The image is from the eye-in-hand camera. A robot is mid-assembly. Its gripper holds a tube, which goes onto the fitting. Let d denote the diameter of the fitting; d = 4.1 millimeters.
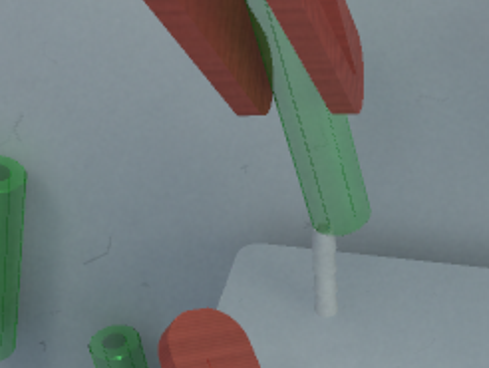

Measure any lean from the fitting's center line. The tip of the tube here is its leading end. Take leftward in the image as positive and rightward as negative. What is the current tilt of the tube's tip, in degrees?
-11°

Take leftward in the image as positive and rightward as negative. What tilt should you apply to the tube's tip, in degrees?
11°

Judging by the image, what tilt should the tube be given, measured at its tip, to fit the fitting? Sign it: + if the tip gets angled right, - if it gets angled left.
-11°

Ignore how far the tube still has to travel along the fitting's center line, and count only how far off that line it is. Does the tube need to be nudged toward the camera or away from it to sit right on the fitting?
Away from it

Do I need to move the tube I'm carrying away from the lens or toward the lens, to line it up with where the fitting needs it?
I need to move it away from the lens.

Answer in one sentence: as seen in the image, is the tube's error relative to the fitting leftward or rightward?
Its error is rightward.

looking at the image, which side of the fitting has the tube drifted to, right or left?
right
